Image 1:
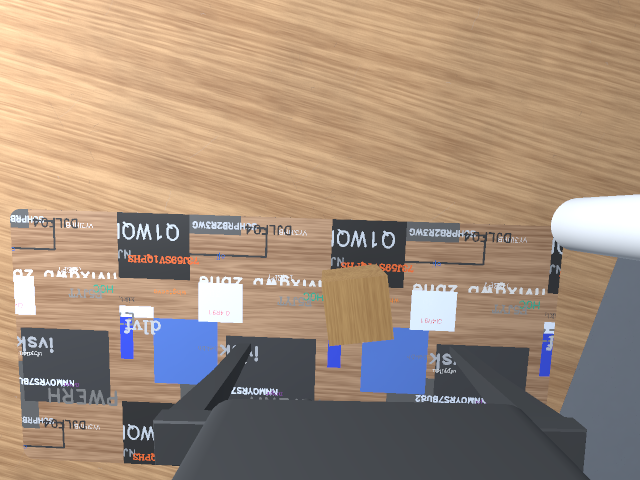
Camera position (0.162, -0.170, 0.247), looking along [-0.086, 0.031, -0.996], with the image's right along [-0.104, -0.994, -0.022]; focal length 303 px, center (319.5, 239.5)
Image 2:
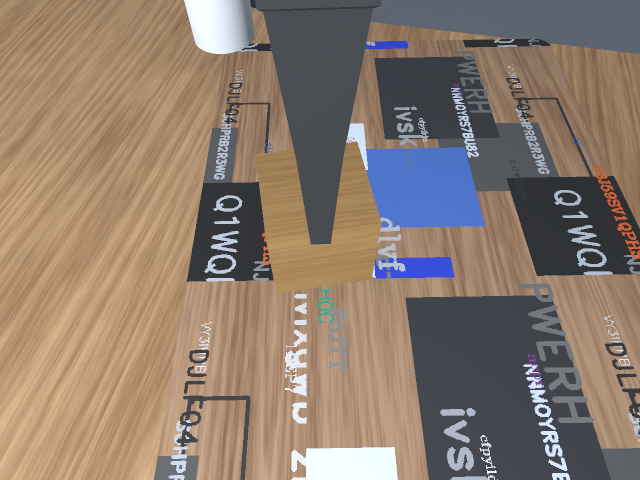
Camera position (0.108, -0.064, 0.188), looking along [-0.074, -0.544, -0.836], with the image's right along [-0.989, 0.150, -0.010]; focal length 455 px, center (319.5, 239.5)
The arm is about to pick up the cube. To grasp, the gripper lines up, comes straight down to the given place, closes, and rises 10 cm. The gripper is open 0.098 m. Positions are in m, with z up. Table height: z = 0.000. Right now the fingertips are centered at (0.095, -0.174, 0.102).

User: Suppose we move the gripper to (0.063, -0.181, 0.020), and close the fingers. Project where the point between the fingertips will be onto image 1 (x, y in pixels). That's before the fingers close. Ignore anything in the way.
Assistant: (354, 339)

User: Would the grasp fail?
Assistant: Yes.
